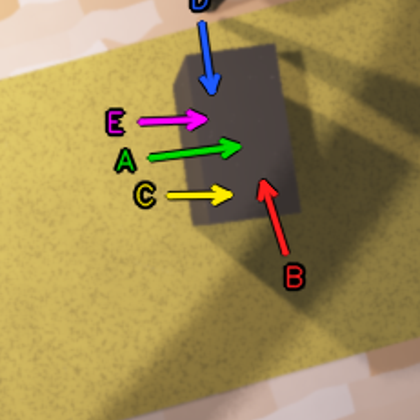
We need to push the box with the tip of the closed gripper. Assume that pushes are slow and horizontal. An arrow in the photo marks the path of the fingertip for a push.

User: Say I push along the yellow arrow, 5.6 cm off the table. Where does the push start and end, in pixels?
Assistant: From (169, 195) to (228, 194)

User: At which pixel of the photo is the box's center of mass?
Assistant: (230, 142)

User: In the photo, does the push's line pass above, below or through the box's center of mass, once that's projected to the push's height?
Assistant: Below it

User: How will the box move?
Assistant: It slides, and turns counterclockwise by about 15° (seen from above).
